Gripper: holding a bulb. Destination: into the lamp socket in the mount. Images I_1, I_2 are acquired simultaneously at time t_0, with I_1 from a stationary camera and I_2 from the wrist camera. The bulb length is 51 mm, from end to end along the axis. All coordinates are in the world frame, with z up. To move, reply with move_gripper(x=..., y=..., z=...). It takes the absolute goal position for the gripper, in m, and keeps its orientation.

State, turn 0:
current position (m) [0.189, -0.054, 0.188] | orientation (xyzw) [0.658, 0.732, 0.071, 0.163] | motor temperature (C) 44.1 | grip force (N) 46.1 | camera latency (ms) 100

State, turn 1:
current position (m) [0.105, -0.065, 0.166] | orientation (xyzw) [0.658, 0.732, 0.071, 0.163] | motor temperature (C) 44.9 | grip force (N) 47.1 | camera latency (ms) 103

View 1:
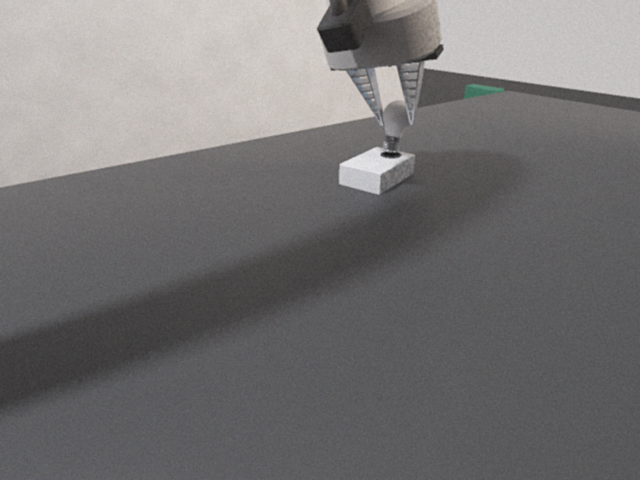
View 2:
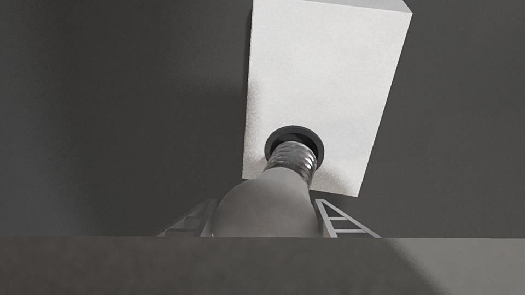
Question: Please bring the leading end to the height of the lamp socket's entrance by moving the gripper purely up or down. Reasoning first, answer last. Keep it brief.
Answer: Now at [0.105, -0.065, 0.166]
Move by [0.000, 0.000, -0.005]
x: 0.105 + 0.000 = 0.105
y: -0.065 + 0.000 = -0.065
z: 0.166 - 0.005 = 0.161
So: move_gripper(x=0.105, y=-0.065, z=0.161)
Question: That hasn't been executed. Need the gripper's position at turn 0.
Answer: [0.189, -0.054, 0.188]
